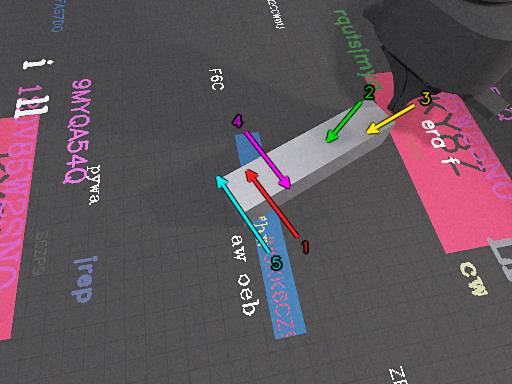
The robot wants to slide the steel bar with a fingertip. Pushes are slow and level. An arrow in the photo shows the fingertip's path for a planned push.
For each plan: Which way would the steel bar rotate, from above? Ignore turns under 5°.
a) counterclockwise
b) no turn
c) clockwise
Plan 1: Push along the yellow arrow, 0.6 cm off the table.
b
